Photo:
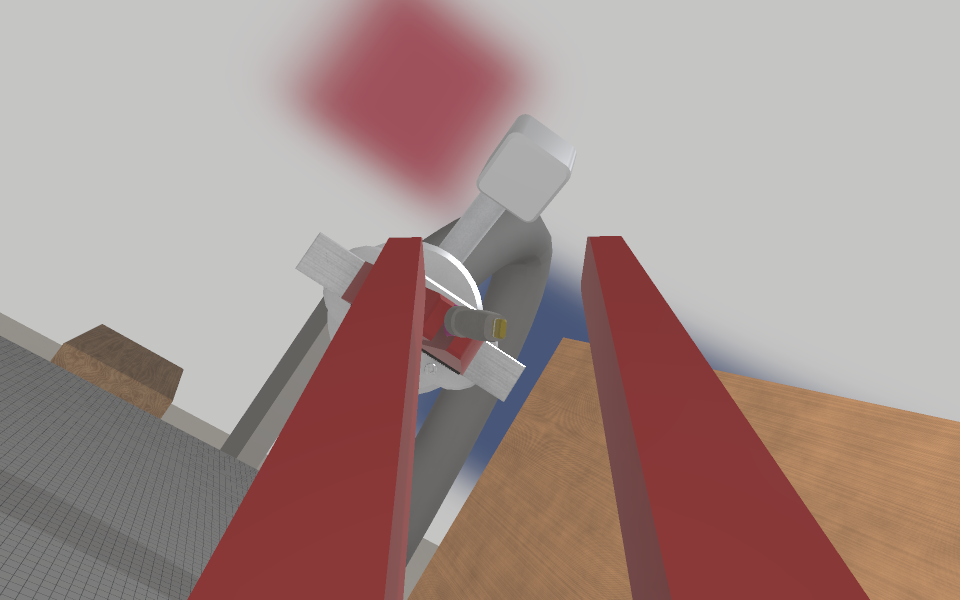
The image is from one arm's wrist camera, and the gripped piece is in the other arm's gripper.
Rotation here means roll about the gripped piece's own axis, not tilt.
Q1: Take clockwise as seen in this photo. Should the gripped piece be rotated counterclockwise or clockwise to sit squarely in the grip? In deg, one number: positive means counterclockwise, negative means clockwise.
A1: -27
